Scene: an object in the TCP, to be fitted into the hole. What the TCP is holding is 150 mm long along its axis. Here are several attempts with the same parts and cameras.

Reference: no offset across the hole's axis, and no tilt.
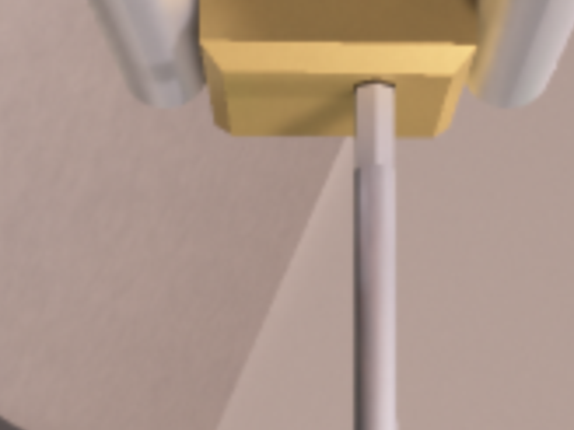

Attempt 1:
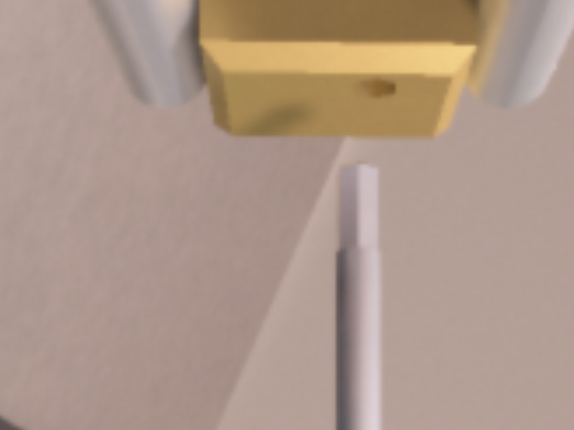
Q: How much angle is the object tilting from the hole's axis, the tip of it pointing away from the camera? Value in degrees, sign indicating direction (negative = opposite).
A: 0
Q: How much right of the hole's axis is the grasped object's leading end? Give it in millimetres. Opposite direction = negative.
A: -2.0
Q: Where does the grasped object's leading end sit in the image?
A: x=357, y=168
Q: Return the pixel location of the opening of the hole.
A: x=374, y=88
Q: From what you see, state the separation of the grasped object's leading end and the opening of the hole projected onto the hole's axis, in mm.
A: 11.1

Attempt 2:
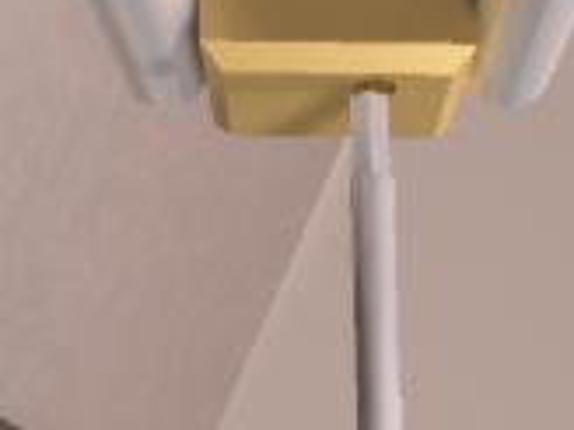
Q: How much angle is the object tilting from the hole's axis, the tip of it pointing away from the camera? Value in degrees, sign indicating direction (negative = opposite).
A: 0
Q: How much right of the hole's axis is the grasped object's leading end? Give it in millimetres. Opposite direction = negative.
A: -0.7
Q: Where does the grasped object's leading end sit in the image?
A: x=368, y=98
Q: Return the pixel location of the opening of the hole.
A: x=374, y=88
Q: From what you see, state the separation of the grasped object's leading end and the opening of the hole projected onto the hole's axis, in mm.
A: 1.7

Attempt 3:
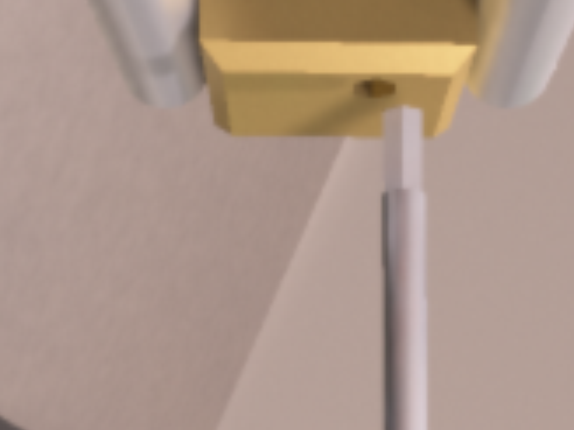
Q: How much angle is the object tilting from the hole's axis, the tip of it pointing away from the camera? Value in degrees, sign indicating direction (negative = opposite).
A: 0
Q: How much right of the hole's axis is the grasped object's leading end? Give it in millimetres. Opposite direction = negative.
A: +3.3
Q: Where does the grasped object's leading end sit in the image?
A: x=402, y=112
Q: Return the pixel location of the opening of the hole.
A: x=374, y=88
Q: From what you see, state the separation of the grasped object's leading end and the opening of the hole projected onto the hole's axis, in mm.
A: 3.7

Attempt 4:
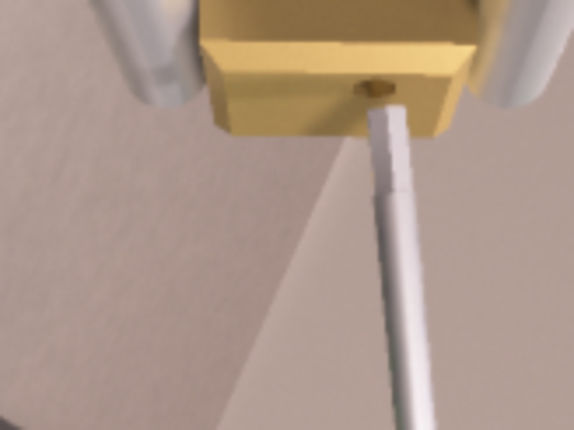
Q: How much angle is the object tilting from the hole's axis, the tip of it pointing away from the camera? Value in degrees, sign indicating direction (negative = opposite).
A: -15
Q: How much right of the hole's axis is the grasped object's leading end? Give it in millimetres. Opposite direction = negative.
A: +1.3
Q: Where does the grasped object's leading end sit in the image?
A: x=385, y=107
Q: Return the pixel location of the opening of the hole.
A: x=374, y=88
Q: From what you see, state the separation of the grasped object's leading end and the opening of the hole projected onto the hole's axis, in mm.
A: 2.7
